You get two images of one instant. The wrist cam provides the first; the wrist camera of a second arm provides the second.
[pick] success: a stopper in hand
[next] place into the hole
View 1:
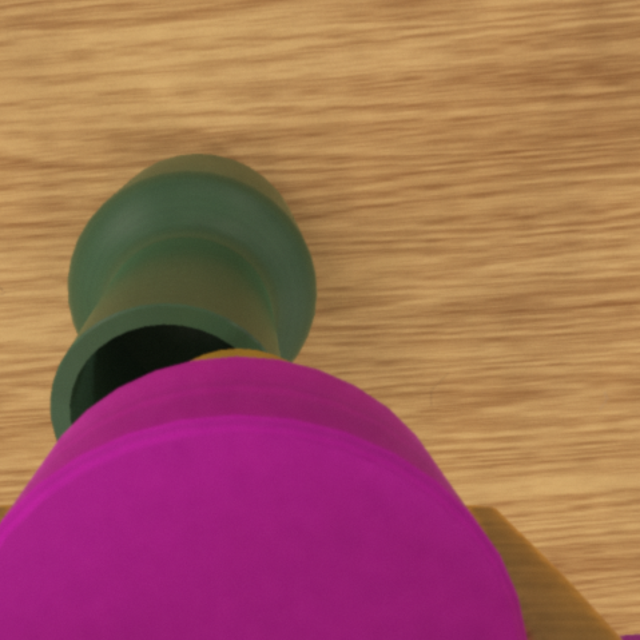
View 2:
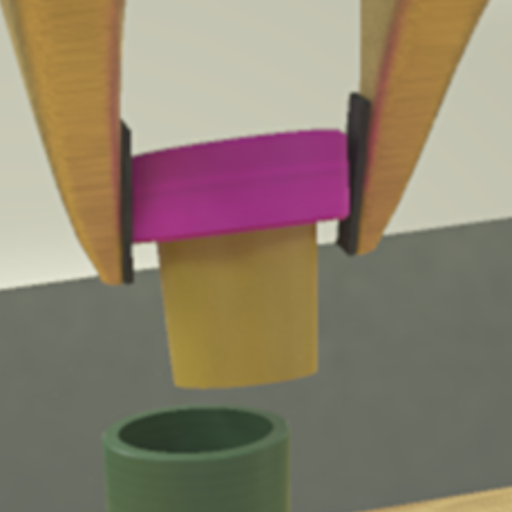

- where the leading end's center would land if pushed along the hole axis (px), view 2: [245, 421]
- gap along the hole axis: 9.9 mm
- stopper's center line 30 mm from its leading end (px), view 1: [239, 565]
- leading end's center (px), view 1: [239, 444]
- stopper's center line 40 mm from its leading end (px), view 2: [231, 178]
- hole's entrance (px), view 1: [169, 417]
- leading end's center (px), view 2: [244, 376]

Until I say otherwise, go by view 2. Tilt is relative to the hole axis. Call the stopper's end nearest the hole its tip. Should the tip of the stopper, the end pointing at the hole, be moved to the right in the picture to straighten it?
No
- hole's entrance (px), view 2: [194, 429]

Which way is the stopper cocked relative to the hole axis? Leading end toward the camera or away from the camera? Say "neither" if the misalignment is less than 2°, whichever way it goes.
toward

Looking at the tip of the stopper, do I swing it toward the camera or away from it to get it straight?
Away
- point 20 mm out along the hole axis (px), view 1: [155, 490]

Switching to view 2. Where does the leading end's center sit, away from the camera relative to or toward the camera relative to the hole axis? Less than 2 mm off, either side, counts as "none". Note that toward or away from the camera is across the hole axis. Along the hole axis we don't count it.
away
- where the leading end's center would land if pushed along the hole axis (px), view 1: [238, 412]

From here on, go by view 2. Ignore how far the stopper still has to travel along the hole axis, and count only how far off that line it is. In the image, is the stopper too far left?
No
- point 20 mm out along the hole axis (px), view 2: [191, 336]
